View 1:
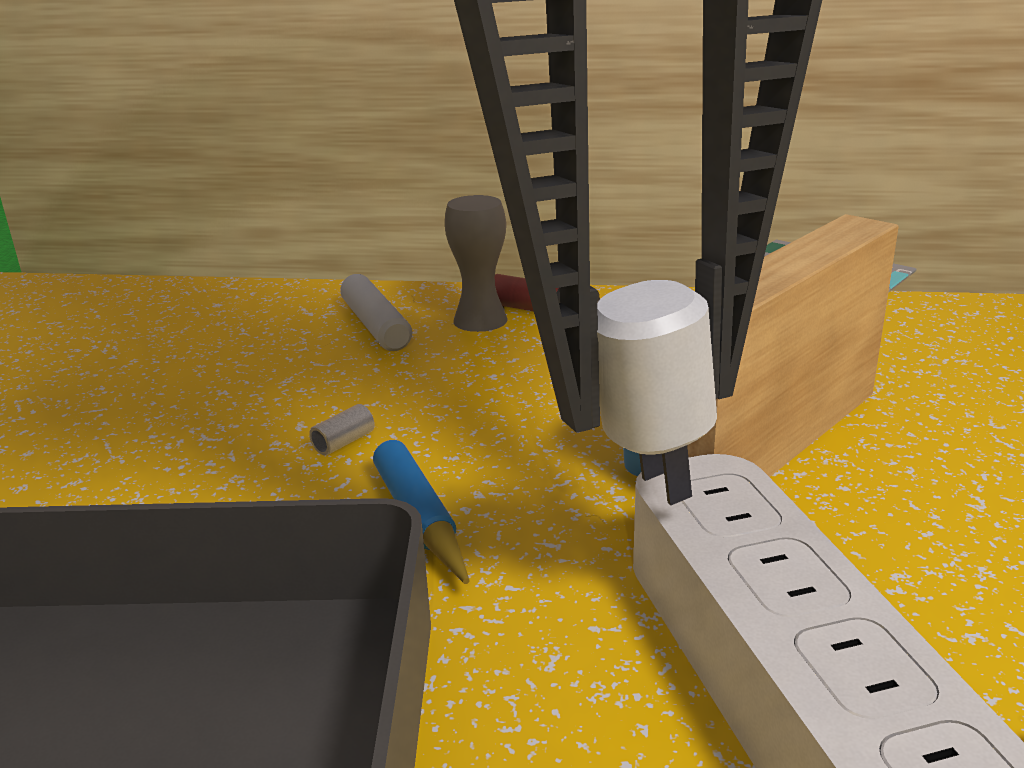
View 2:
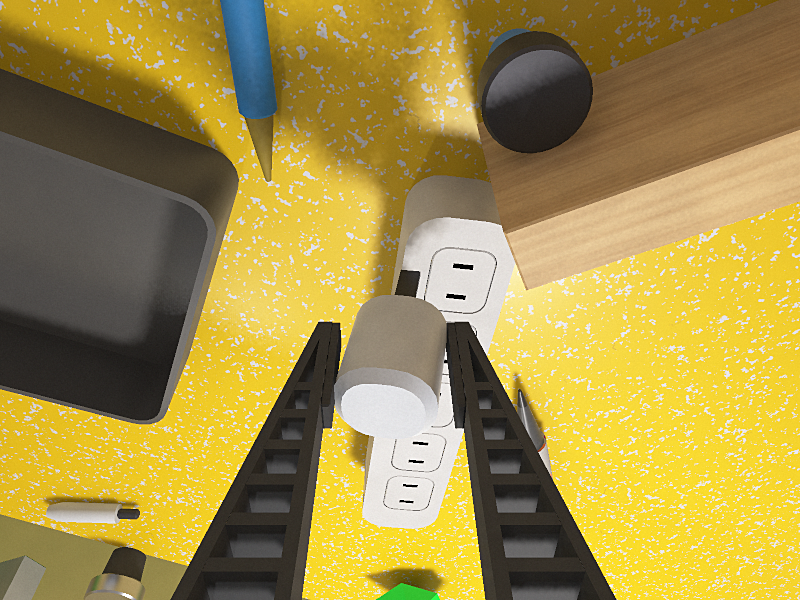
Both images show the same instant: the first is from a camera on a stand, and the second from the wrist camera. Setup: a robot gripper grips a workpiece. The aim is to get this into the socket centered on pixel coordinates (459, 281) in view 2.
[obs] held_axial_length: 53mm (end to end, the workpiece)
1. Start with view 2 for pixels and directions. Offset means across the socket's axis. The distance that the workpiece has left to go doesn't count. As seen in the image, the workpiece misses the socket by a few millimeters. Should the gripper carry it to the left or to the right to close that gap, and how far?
To the right, 16.2 mm
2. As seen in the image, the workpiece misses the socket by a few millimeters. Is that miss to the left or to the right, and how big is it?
To the left, 16.2 mm
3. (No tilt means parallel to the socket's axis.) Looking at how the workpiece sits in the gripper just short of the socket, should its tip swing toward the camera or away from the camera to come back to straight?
Its tip should swing 2° toward the camera.
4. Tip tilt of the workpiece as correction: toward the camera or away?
As correction, the tip should be tilted 2° toward the camera.
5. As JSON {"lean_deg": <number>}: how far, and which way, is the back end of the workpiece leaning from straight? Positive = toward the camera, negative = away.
{"lean_deg": 2}
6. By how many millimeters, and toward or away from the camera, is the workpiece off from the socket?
4.8 mm toward the camera.
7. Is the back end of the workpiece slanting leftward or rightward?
It slants leftward.
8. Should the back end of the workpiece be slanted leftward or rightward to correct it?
It should be slanted rightward.
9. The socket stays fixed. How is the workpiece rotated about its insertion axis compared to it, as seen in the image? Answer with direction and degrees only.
counterclockwise 7 degrees
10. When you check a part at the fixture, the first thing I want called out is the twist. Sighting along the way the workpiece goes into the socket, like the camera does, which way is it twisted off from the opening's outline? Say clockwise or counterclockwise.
counterclockwise
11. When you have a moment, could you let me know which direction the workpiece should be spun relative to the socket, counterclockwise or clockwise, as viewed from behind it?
Clockwise
